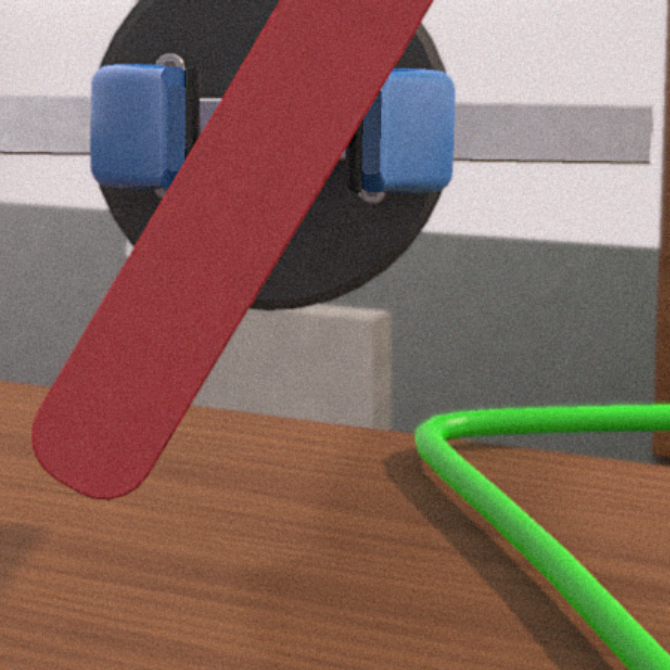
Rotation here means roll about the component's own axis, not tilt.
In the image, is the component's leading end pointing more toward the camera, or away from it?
Toward

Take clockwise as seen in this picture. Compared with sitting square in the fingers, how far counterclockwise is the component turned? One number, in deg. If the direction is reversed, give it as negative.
-30

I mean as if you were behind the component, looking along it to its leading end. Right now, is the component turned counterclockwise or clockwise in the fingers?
Counterclockwise
